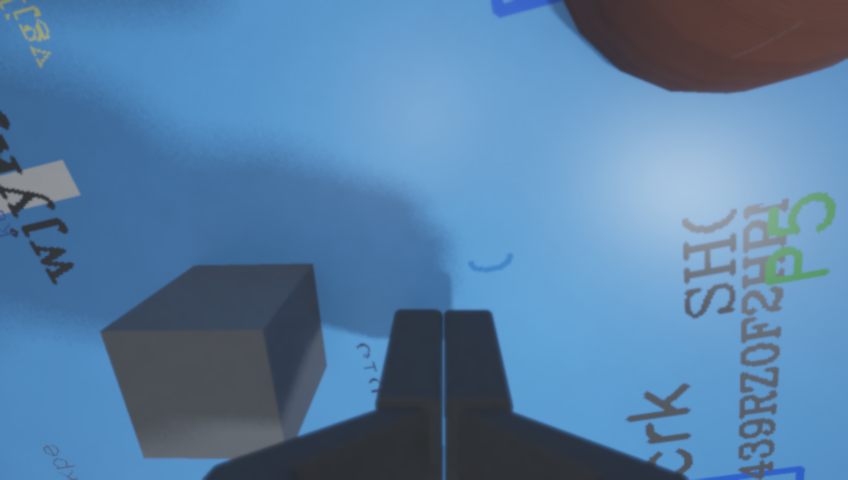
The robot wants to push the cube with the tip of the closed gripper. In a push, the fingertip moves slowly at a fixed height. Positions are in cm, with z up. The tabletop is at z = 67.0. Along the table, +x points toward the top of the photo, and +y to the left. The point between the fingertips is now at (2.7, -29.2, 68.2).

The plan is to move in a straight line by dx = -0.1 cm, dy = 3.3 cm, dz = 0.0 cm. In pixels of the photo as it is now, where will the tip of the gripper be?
(290, 344)

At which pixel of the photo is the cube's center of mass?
(236, 352)

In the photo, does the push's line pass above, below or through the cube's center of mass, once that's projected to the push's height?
Through it

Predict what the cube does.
It slides along with almost no turn.

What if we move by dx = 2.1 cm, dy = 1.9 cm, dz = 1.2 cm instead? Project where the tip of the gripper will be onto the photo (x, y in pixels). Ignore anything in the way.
(334, 273)

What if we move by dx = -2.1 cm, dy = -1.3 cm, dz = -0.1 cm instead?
(500, 419)

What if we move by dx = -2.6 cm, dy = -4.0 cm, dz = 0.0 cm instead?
(615, 447)

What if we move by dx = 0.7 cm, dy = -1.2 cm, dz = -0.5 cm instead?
(501, 305)

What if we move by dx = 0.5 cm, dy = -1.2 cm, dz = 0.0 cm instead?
(501, 326)

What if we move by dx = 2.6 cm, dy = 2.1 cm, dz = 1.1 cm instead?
(314, 244)
